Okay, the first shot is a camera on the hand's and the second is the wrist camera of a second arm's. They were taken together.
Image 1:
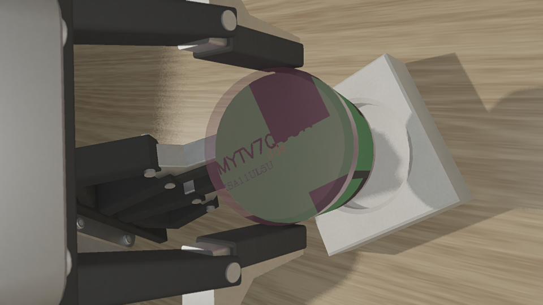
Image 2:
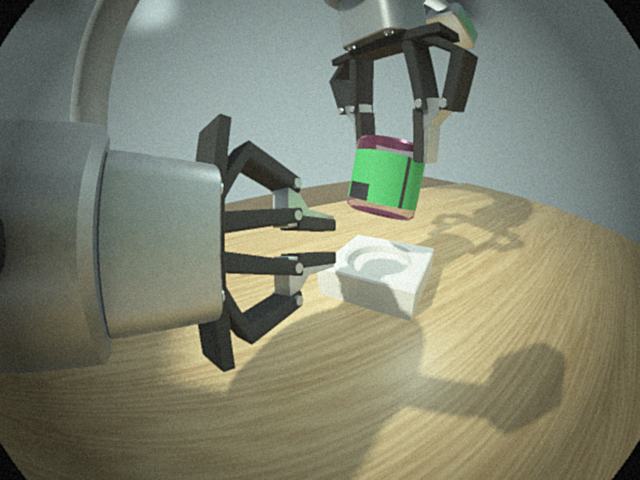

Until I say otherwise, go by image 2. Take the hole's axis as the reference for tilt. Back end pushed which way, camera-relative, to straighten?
Toward the camera.
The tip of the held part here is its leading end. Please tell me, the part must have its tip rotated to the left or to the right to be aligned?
To the right.
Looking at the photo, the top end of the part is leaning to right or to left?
right
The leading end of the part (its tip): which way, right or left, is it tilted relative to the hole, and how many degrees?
Left, 12°
